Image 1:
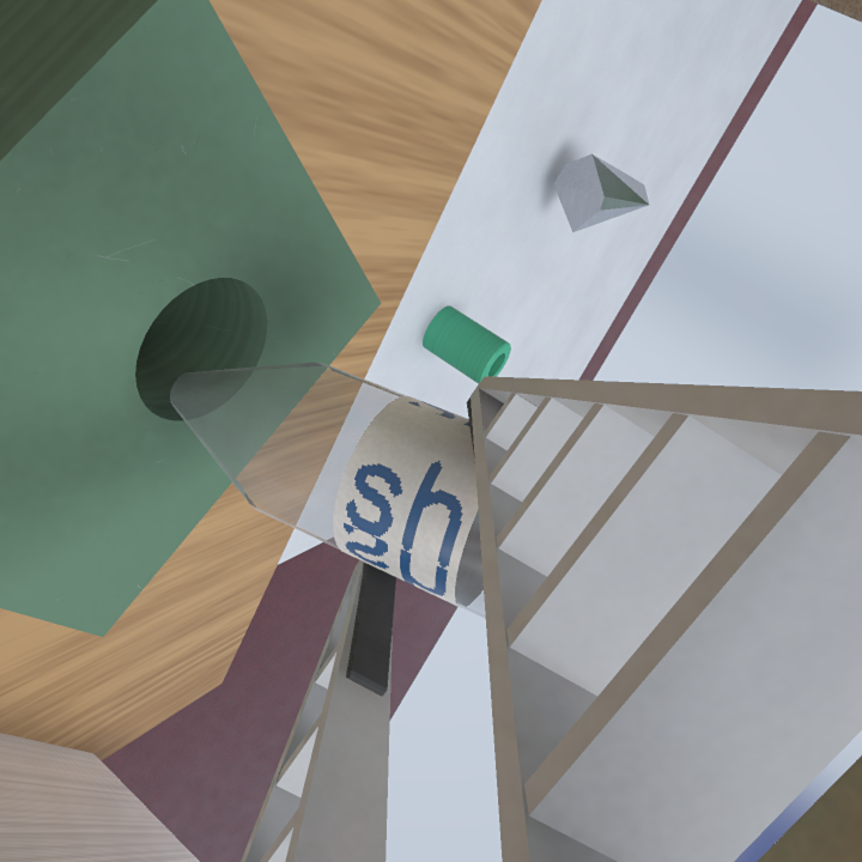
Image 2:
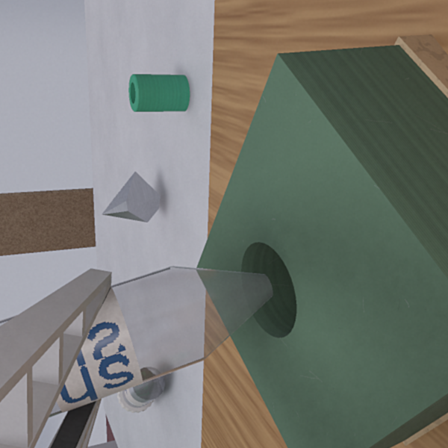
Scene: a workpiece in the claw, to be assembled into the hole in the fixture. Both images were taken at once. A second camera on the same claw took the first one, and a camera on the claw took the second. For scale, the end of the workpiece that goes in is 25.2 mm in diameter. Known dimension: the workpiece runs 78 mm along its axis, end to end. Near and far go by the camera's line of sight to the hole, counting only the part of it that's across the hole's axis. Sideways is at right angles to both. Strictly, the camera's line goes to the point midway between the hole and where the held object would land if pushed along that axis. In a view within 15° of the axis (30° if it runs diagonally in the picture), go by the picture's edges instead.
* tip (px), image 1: (183, 390)
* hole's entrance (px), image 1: (205, 351)
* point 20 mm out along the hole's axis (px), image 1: (283, 407)
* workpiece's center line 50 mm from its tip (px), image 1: (447, 503)
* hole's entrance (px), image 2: (267, 290)
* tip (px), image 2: (267, 285)
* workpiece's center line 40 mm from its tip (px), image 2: (120, 335)
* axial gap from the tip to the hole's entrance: 4.0 mm
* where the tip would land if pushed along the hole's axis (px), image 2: (280, 281)
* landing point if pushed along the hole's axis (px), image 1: (169, 379)

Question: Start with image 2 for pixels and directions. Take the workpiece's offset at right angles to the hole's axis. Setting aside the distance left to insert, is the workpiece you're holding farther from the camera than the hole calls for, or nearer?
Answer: Nearer

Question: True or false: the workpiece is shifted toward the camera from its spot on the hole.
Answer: True

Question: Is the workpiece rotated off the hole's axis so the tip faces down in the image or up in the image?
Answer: up

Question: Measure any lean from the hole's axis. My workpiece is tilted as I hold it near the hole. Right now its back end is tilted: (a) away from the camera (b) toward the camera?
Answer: a

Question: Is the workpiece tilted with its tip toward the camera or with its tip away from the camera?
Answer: It's tilted 12° with its tip toward the camera.
